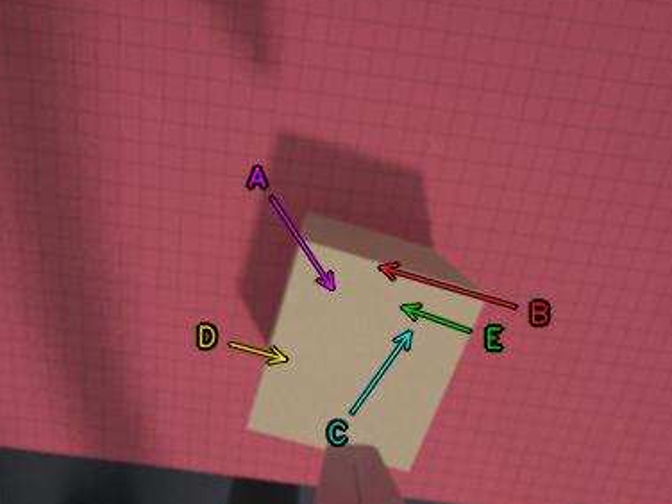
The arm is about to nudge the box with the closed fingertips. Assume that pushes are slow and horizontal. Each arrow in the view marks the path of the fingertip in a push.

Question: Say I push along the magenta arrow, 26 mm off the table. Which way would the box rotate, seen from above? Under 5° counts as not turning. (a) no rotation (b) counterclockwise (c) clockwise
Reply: c
